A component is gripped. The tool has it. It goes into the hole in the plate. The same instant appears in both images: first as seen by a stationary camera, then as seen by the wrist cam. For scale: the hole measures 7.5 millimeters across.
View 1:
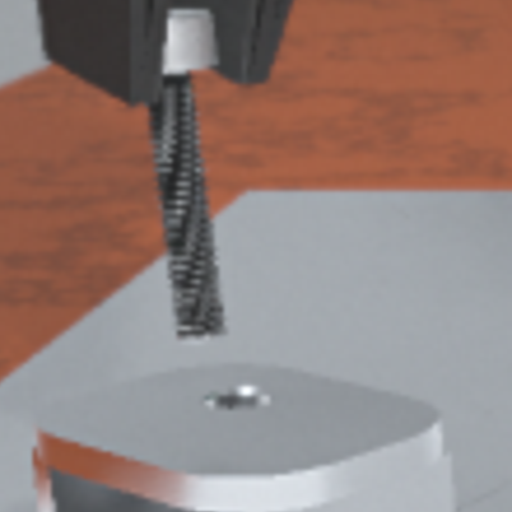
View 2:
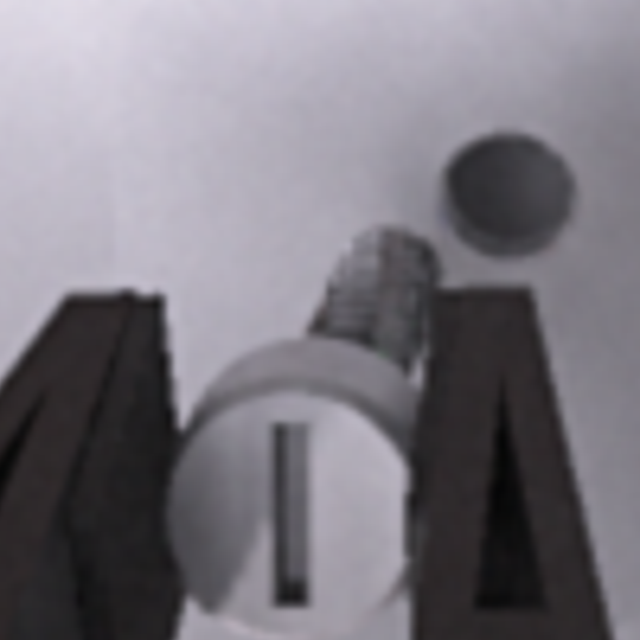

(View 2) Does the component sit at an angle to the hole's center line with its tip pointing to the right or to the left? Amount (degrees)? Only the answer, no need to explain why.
right, 1.4°
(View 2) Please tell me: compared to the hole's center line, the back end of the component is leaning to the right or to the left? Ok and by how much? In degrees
left, 1.4°
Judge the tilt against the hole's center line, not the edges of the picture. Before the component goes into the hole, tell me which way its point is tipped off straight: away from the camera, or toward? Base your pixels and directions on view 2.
Away
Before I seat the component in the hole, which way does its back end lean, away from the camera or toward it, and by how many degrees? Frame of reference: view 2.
Toward the camera, by 4.0 degrees.
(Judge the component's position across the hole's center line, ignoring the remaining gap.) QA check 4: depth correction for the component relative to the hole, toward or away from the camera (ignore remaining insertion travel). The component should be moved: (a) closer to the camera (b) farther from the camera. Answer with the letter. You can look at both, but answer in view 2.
a
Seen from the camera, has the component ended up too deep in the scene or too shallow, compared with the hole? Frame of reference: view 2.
Too deep
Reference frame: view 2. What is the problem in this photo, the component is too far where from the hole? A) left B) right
A
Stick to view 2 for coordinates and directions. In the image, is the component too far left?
Yes
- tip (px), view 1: (201, 336)
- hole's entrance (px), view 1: (238, 398)
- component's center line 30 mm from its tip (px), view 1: (166, 69)
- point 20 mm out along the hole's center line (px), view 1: (225, 230)
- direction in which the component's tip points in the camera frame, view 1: [0.08, 0.95, 0.30]
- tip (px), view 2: (391, 276)
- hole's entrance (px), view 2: (506, 201)
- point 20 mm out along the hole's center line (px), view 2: (481, 326)
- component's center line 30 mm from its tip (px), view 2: (312, 464)
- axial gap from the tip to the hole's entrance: 8.9 mm
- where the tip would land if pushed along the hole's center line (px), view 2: (407, 223)
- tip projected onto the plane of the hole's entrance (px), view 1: (207, 411)
